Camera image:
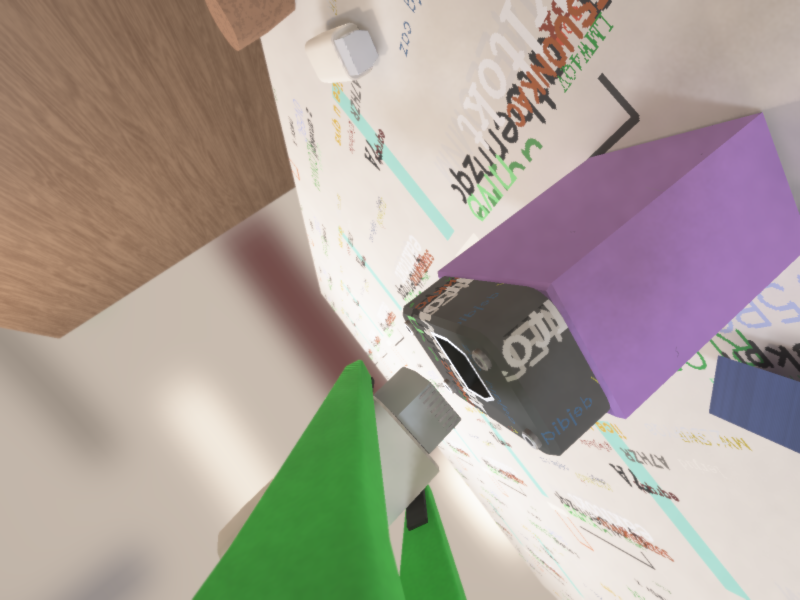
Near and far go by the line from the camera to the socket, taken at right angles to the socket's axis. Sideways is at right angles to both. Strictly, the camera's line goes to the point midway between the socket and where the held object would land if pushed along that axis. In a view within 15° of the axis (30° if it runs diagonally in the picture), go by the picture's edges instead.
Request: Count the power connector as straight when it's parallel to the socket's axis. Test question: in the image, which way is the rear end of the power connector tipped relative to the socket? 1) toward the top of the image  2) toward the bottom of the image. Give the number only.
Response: 2
